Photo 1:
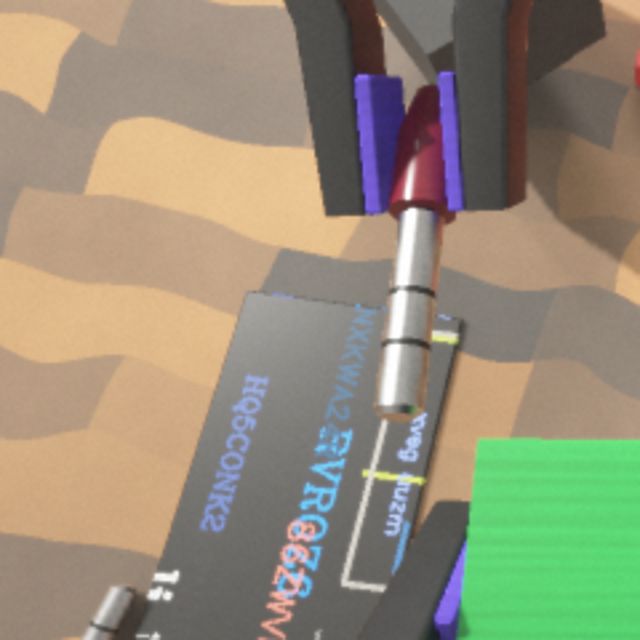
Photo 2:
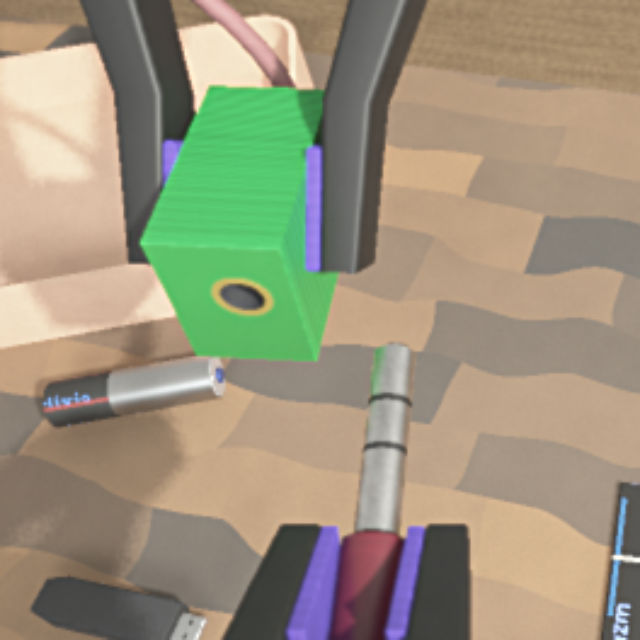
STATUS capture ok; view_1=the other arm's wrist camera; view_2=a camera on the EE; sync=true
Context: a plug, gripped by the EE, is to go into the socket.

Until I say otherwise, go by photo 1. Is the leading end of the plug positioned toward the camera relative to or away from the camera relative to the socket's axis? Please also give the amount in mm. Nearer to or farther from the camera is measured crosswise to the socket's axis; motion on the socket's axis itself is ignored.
11 mm away
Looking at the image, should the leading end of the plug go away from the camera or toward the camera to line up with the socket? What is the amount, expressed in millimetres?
11 mm toward
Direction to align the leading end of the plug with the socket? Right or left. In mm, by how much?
22 mm right
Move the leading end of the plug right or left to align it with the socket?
Right
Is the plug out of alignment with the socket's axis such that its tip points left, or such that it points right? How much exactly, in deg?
1° right
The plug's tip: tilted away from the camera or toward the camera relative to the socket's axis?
Toward
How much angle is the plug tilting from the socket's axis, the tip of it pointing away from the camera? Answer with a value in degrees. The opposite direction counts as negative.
-7
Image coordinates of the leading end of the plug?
(397, 417)
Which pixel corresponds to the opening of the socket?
(568, 452)
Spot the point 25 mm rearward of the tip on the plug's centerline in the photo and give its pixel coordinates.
(418, 244)
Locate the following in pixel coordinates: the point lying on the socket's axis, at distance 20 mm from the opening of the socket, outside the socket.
(580, 297)
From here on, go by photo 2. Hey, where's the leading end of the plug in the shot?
(395, 348)
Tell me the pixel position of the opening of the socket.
(242, 297)
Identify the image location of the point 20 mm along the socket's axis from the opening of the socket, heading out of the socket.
(205, 409)
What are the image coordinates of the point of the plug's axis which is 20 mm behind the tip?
(382, 472)
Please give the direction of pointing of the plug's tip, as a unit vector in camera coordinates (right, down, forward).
[0.00, -0.83, 0.55]
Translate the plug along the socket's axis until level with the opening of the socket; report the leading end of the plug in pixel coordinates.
(400, 323)
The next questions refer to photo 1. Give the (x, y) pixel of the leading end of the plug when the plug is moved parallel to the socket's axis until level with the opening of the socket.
(392, 455)
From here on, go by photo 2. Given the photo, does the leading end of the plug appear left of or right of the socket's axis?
Right
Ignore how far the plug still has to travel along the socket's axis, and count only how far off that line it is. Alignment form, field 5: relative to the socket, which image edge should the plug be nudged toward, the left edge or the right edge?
Left edge
